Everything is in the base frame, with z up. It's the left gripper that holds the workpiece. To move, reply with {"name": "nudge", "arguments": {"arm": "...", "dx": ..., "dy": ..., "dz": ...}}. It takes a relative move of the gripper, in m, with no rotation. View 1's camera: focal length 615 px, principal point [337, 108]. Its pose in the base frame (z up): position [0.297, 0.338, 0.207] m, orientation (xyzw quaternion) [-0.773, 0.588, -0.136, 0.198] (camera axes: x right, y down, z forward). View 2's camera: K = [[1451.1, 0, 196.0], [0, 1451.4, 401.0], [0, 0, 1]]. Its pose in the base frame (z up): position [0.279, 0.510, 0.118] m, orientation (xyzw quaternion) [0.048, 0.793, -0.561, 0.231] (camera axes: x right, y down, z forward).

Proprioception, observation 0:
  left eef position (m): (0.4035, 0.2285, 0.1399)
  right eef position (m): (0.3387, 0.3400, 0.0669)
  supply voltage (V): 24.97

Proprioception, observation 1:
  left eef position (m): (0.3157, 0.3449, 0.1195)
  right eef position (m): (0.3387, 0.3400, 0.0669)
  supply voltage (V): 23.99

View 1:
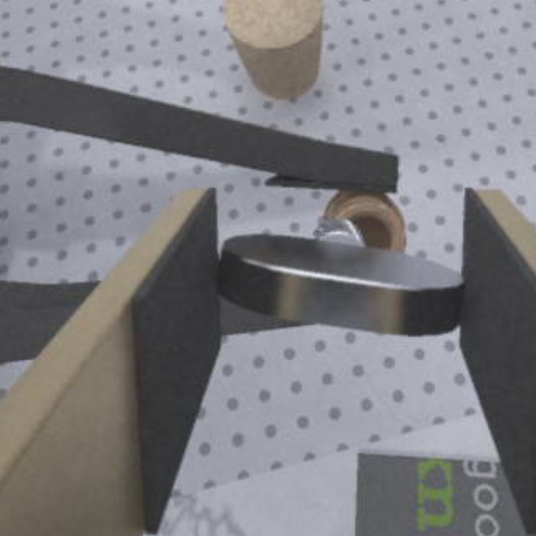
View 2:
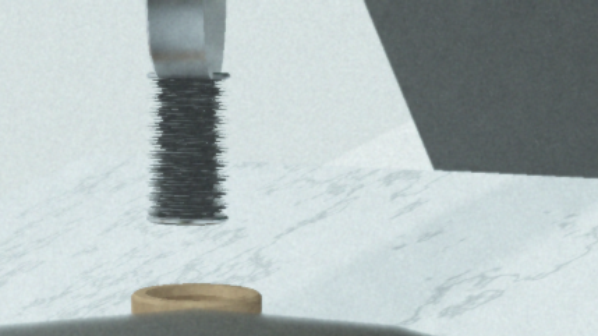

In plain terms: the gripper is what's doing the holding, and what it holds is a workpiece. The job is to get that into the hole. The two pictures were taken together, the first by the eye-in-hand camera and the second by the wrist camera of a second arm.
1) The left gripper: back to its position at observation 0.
{"name": "nudge", "arguments": {"arm": "left", "dx": 0.0878, "dy": -0.1164, "dz": 0.0204}}
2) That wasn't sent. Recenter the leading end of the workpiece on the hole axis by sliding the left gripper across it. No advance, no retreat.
{"name": "nudge", "arguments": {"arm": "left", "dx": 0.0005, "dy": -0.0064, "dz": -0.0008}}
